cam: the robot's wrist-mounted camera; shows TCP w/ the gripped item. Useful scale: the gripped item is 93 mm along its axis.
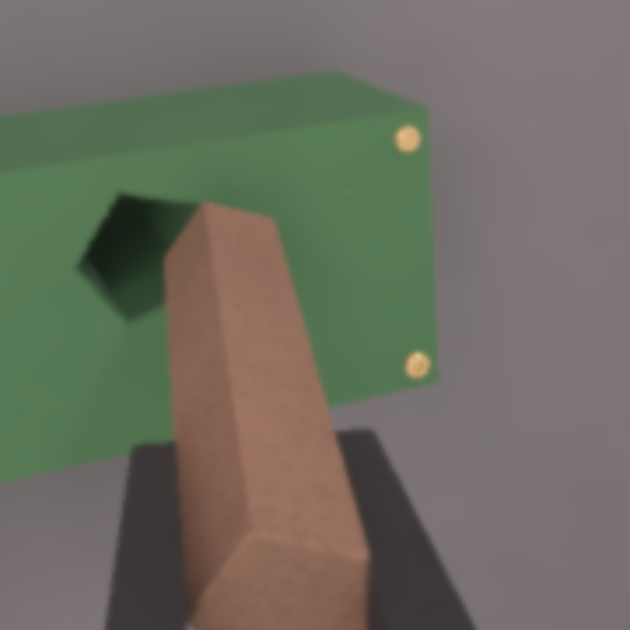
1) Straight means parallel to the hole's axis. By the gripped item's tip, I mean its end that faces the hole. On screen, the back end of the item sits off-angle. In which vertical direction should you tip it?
Up
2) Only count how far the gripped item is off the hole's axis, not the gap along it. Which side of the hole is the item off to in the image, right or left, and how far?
Right, 15.1 mm
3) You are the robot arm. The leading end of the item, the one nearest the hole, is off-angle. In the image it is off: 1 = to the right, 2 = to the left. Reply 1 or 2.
1
